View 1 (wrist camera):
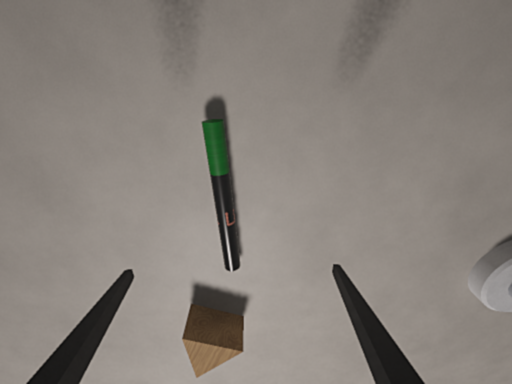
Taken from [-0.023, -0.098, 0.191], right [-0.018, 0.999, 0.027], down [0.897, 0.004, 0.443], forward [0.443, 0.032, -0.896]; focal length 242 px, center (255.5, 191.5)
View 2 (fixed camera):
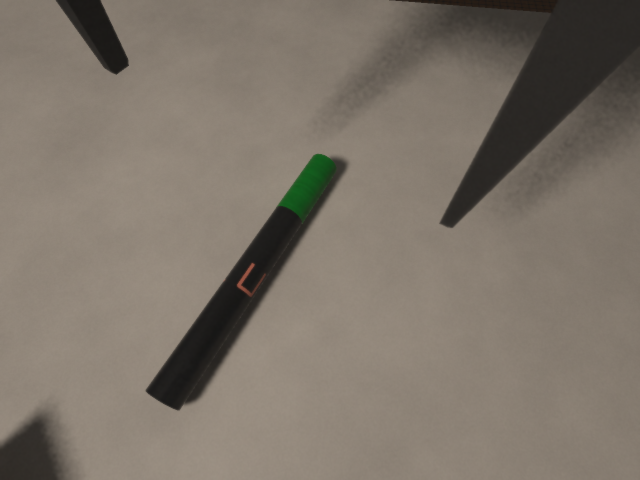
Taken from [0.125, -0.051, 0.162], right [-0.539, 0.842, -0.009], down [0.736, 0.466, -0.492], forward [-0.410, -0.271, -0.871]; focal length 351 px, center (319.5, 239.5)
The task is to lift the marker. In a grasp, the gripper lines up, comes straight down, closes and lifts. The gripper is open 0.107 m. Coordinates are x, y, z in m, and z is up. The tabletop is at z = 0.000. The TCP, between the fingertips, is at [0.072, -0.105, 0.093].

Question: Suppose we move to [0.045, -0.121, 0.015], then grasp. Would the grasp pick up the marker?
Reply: No.
